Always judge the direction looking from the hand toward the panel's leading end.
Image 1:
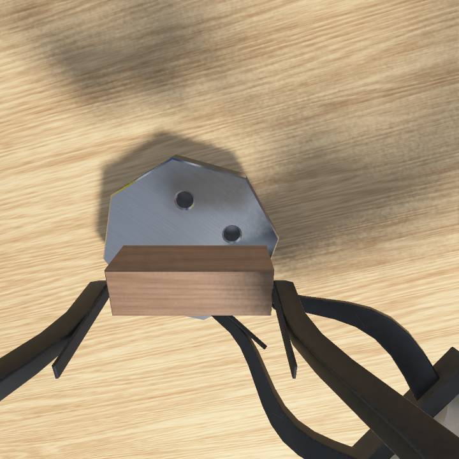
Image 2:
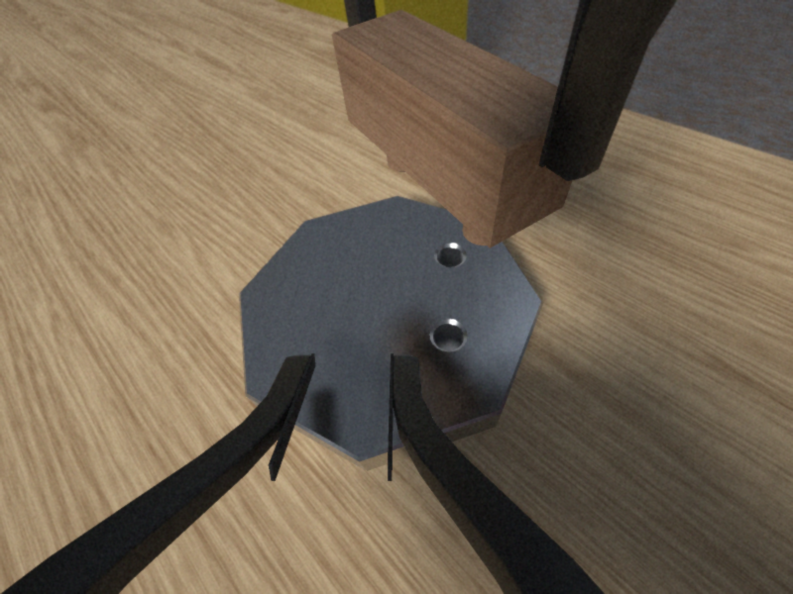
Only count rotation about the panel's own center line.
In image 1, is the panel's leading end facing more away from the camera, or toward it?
away
